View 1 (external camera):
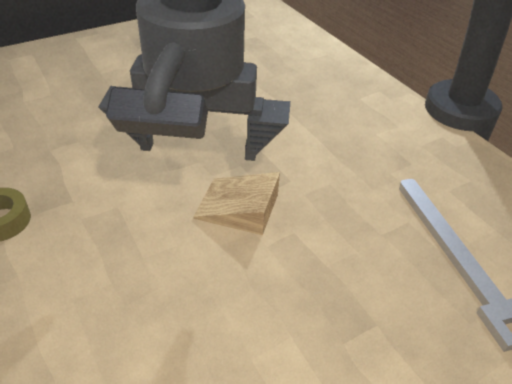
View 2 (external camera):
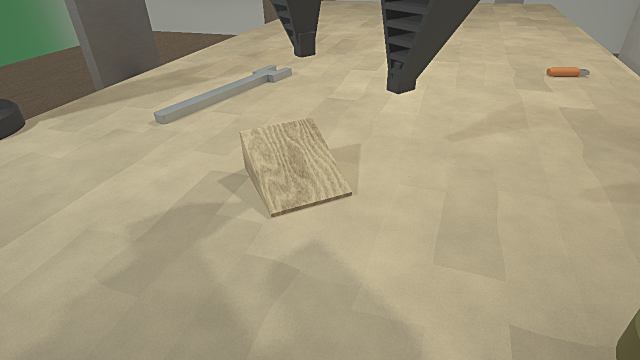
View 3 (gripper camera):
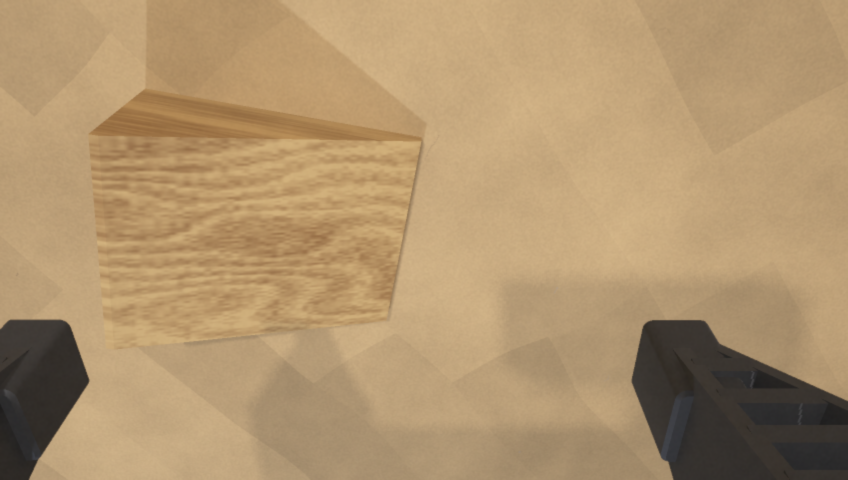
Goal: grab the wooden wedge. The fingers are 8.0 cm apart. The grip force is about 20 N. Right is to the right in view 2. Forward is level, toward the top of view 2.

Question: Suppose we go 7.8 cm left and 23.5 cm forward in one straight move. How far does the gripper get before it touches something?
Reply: All the way
